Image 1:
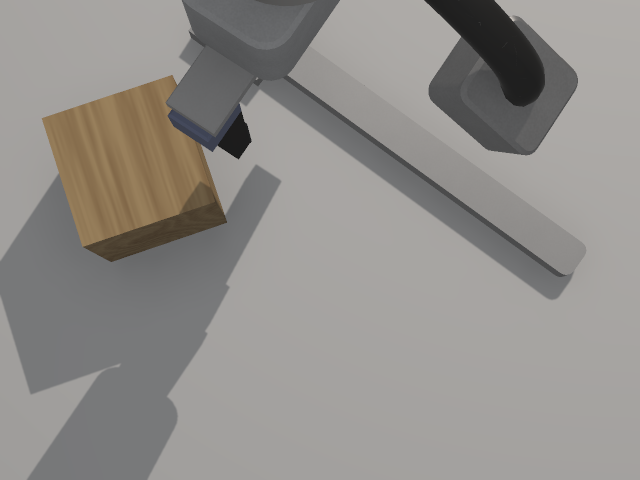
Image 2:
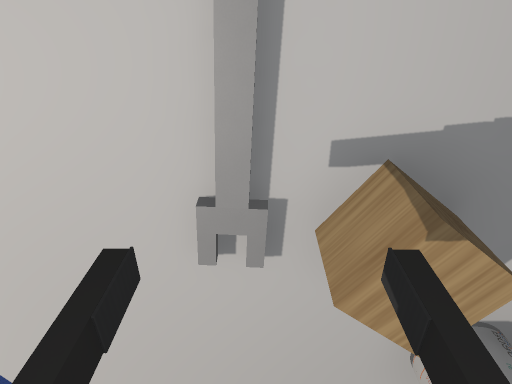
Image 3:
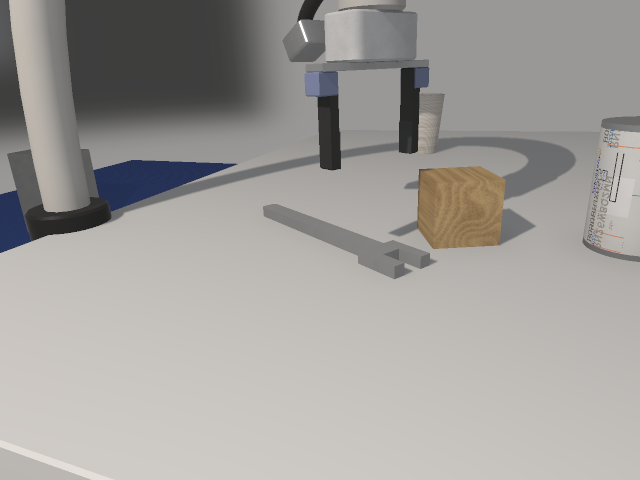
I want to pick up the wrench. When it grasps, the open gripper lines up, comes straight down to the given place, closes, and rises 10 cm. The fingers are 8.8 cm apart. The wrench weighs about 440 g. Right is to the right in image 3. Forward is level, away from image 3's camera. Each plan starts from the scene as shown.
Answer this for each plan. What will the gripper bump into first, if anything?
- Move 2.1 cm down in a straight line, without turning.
Nothing
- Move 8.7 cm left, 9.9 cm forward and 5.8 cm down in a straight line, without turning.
Nothing
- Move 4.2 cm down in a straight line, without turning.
Nothing
